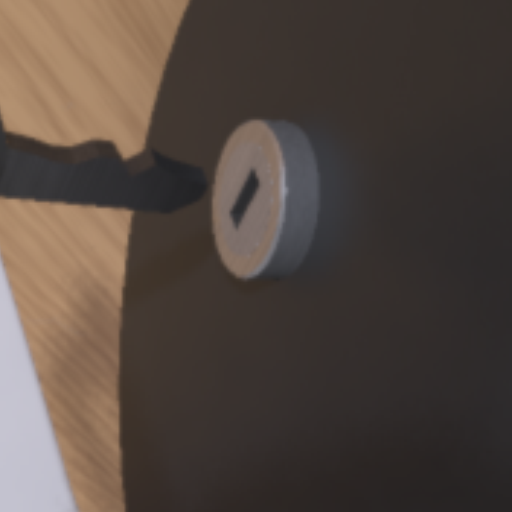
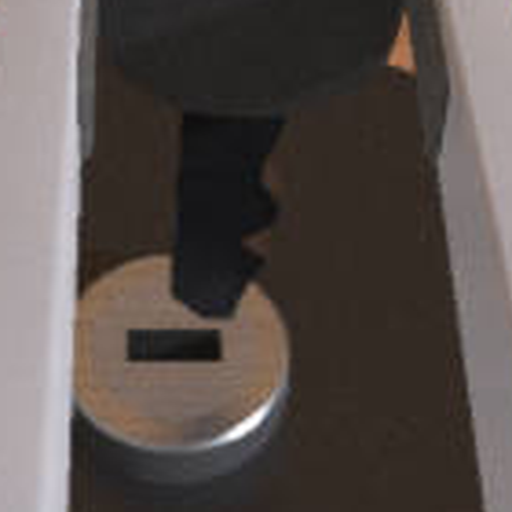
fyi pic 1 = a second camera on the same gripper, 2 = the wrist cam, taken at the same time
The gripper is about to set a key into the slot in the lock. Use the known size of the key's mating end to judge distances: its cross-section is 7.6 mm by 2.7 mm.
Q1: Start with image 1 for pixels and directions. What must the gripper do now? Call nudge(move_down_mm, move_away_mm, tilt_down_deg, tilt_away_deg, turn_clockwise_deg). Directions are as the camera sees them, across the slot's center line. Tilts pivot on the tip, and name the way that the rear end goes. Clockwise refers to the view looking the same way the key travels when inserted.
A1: nudge(1.4, 3.2, 2, 2, 0)
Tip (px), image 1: (202, 183)
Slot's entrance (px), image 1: (244, 198)
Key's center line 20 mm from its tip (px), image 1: (36, 167)
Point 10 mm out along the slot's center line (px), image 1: (168, 194)
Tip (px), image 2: (216, 305)
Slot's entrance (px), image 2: (174, 345)
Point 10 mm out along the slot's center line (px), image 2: (174, 269)
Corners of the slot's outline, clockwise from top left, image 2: (125, 329), (221, 329), (222, 361), (125, 361)
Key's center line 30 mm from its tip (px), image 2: (244, 37)
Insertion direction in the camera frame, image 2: [0.00, 0.77, 0.64]
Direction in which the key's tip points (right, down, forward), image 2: [-0.04, 0.77, 0.64]
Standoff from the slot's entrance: 7.3 mm
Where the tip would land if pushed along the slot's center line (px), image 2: (214, 359)
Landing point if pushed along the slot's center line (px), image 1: (258, 187)
